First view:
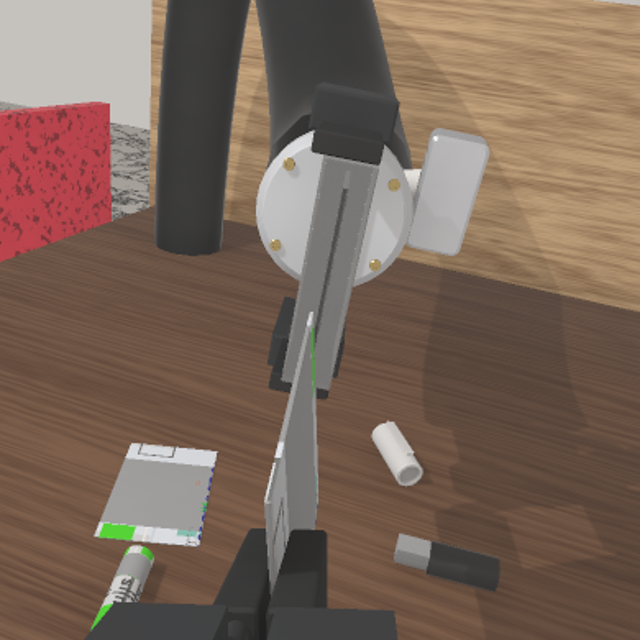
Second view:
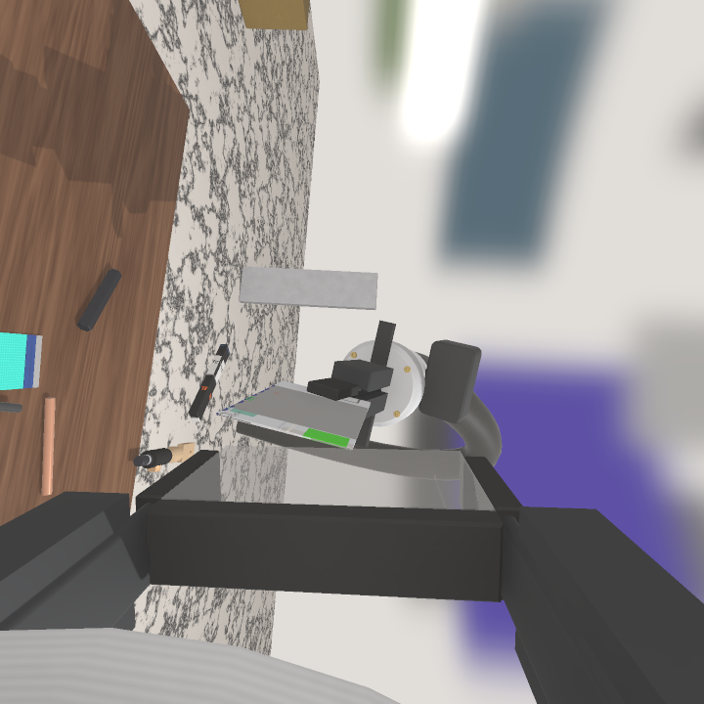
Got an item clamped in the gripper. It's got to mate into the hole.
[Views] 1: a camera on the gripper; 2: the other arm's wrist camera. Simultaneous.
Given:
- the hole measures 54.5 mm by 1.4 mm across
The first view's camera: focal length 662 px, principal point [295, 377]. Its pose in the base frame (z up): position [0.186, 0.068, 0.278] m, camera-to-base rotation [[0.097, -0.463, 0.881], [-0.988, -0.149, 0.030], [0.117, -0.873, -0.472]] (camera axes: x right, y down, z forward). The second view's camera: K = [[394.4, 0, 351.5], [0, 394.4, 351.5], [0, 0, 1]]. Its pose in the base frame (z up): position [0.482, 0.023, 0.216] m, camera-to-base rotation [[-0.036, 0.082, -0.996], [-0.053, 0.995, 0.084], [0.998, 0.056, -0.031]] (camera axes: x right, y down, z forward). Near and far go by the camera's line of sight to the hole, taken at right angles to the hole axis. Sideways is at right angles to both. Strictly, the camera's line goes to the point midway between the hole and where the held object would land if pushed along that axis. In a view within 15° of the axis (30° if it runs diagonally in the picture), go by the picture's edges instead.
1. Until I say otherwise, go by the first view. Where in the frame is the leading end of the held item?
[314, 409]

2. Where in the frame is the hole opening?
[326, 283]

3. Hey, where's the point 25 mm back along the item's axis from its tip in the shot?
[307, 455]

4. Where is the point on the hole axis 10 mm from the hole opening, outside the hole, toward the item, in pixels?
[324, 294]

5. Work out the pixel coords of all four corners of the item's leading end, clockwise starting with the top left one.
[309, 317], [313, 317], [318, 491], [315, 491]

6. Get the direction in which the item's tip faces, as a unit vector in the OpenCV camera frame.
[0.09, -0.38, 0.92]

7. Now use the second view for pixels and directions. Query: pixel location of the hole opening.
[340, 473]

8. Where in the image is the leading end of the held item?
[282, 431]

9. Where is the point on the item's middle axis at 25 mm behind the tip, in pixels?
[299, 415]

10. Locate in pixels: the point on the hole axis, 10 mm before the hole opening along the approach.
[344, 461]

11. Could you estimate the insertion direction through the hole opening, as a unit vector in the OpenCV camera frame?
[-0.08, 0.08, -0.99]

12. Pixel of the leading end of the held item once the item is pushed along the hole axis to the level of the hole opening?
[257, 460]

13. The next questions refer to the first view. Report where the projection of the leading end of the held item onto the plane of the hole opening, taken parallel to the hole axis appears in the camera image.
[321, 362]

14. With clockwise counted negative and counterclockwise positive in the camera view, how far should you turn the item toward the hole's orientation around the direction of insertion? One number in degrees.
-12.5°

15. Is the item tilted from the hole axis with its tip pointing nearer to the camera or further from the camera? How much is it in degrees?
2.8° further

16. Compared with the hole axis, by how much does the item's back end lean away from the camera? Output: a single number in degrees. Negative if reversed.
-2.8

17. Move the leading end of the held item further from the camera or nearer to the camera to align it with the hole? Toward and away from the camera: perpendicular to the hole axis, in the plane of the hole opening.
nearer

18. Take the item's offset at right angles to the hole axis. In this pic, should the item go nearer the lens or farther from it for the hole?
Nearer

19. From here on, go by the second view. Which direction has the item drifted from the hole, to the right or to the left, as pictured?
It has drifted to the left.

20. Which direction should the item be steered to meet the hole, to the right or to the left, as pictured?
It should be steered to the right.
